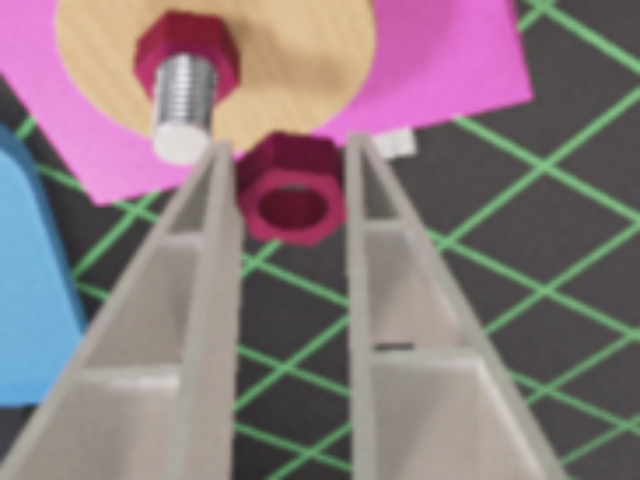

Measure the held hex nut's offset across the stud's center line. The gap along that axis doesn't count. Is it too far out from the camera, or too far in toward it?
Too far in toward the camera, 4.7 mm.
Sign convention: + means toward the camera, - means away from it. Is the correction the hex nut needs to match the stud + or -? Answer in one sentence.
The correction is -.
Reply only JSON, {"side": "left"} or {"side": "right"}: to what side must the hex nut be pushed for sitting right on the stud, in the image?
{"side": "left"}
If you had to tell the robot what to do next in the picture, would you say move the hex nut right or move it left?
I'd say move it left.
